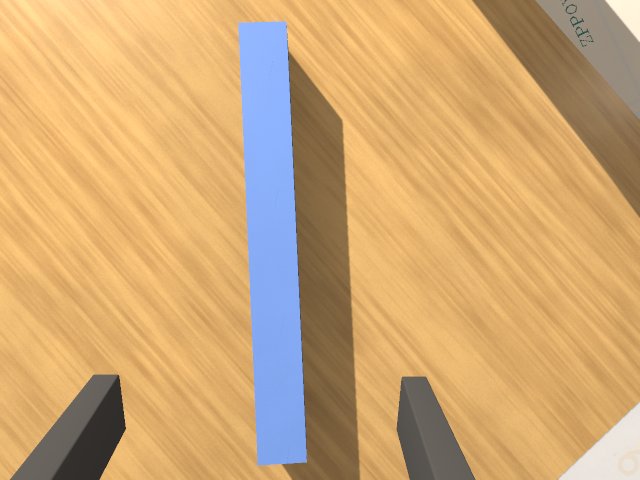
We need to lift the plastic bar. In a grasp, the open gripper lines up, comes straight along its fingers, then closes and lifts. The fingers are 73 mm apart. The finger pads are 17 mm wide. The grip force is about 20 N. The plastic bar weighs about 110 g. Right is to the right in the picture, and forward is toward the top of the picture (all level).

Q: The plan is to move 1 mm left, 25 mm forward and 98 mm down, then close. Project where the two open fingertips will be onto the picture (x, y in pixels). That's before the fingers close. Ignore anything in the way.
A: [201, 282] and [354, 284]

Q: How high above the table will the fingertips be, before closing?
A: 13 mm

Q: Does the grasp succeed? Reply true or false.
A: true
